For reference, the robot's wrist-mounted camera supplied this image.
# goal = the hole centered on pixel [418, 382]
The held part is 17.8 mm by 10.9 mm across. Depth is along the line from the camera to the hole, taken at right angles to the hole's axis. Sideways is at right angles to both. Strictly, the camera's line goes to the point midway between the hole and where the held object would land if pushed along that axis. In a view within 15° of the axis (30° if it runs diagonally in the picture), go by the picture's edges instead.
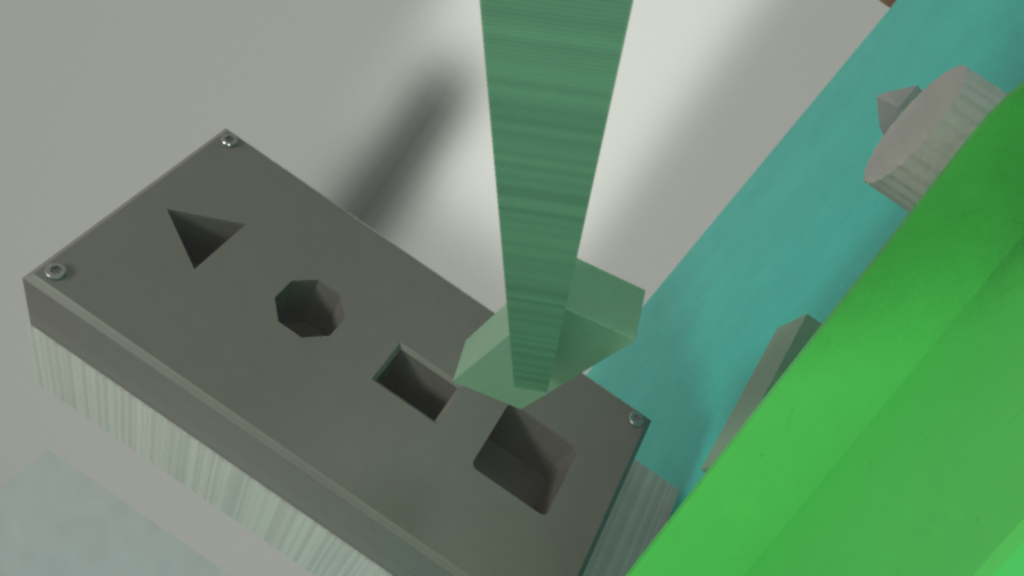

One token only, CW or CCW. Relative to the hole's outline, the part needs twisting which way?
CW

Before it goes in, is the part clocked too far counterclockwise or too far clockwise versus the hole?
counterclockwise

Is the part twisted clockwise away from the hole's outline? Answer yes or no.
No

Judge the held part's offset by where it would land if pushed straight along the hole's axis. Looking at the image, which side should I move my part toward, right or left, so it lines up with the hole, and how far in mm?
Left, 15.0 mm

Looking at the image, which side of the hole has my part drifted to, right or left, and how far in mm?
Right, 15.0 mm

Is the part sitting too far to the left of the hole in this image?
No

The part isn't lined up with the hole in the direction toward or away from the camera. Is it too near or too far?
Too near

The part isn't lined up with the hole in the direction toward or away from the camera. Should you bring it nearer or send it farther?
Farther

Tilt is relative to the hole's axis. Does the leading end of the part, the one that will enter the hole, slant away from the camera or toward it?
away

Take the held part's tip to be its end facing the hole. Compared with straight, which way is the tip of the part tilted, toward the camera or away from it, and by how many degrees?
Away from the camera, 9°

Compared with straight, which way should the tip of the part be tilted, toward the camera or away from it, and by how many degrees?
Toward the camera, 9°

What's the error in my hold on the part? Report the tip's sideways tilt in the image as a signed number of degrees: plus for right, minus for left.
-7°
